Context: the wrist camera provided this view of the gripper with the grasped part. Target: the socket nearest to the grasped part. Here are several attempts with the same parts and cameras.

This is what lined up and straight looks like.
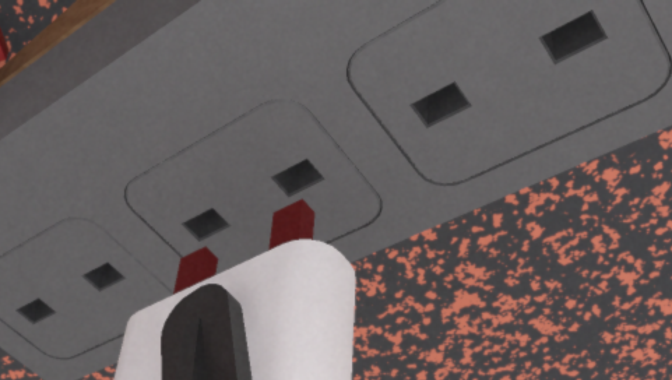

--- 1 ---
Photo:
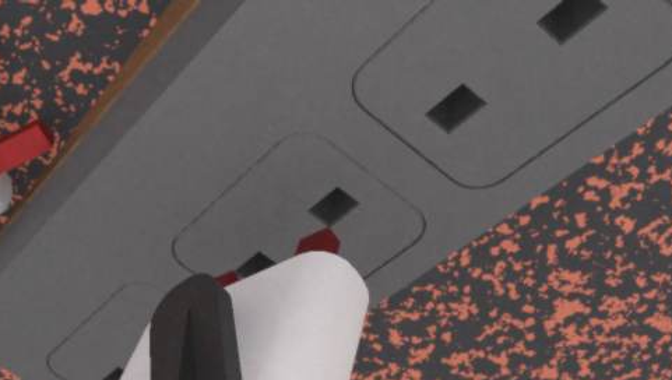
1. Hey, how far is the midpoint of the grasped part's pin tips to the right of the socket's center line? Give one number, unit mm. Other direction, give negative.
-4

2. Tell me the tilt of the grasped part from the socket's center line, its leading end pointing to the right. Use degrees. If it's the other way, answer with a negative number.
8

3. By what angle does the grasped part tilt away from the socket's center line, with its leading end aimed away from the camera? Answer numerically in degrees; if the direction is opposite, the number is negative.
6

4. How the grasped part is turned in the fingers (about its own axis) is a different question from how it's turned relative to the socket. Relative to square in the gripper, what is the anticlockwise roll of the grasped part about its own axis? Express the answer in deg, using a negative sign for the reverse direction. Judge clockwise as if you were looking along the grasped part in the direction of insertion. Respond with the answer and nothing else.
0

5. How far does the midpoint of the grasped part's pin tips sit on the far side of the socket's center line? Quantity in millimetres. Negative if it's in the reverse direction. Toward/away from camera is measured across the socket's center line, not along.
0

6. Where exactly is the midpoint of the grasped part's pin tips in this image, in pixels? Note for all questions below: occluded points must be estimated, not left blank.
[272, 261]

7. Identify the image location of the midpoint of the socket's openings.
[293, 239]

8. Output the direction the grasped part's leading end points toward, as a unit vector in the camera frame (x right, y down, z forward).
[0.31, -0.64, 0.70]

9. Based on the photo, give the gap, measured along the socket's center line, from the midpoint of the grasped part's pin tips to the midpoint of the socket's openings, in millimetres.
6 mm

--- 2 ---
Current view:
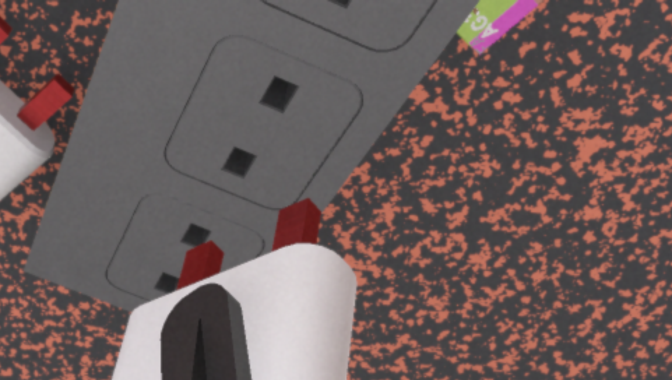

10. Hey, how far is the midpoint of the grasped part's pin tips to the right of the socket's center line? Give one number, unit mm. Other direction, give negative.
3

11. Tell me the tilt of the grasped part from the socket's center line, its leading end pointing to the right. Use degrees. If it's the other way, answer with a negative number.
0

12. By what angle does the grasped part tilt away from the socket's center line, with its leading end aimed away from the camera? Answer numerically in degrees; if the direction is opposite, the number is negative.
0

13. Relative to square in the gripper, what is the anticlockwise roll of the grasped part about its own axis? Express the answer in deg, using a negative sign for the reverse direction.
0

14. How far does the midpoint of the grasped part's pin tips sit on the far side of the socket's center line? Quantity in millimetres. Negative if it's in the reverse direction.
-13

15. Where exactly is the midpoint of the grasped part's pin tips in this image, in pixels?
[251, 230]

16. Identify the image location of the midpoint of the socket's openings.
[258, 130]

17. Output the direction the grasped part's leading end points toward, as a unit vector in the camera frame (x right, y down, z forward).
[0.21, -0.79, 0.58]

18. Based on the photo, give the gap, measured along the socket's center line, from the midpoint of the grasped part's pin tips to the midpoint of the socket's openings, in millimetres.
42 mm
